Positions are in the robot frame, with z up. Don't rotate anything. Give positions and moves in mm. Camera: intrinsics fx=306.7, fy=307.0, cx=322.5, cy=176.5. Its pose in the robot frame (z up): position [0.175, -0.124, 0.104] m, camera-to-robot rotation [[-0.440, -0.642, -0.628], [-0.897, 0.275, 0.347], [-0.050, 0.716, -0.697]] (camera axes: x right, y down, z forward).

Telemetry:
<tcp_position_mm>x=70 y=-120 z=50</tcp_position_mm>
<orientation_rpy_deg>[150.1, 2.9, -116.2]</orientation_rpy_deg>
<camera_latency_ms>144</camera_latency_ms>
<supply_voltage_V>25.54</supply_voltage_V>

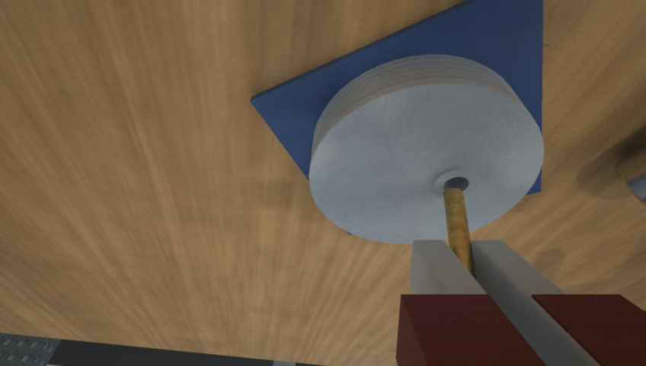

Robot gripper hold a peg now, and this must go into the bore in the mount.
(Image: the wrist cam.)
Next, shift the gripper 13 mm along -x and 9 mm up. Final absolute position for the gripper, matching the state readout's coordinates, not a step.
x=57 y=-120 z=59
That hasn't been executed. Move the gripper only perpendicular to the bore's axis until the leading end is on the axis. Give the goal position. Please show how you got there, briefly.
Now at x=70 y=-120 z=50
Move by x=1 y=-2 z=0
x: 70 + 1 = 71
y: -120 - 2 = -122
z: 50 + 0 = 50
So: x=71 y=-122 z=50
